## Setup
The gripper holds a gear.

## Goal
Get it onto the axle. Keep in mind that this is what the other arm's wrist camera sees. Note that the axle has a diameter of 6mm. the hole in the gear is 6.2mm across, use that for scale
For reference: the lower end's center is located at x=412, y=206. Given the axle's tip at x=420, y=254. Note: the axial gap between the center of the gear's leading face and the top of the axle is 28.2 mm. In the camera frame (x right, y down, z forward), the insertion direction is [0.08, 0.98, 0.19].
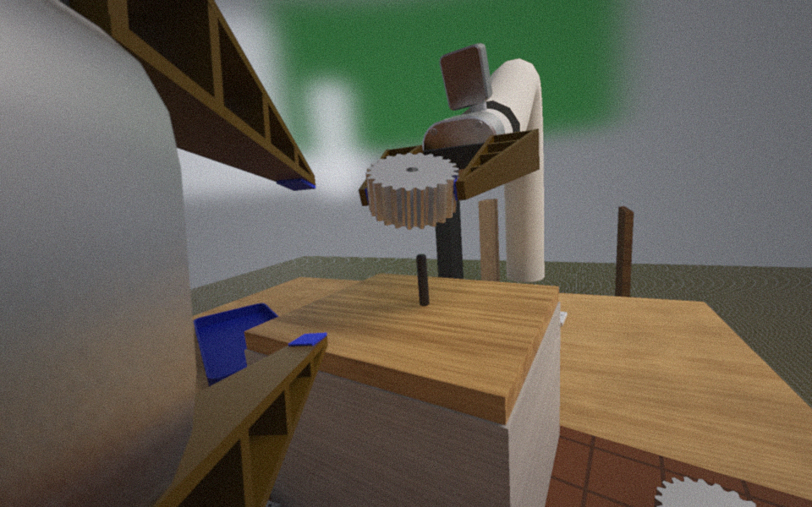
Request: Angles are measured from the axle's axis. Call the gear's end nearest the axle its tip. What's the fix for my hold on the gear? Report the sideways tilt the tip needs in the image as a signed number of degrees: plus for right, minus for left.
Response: 3°

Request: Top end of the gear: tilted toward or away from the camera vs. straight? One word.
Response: toward

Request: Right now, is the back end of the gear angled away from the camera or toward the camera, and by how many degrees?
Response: Toward the camera, 26 degrees

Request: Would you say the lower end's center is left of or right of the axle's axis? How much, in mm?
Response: Left, 3 mm

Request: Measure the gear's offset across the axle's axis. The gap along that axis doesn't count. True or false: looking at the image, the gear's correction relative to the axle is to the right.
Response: True

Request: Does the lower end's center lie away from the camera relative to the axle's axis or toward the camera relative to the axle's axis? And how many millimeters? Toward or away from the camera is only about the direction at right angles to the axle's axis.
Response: Can't tell exactly from this view: probably between 14 mm toward and 1 mm toward. I'd look again from closer, or from another side.

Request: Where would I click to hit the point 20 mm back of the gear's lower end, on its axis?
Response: x=412, y=171

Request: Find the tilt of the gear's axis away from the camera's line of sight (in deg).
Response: 61 deg

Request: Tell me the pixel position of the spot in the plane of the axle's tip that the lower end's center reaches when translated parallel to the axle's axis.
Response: x=416, y=257
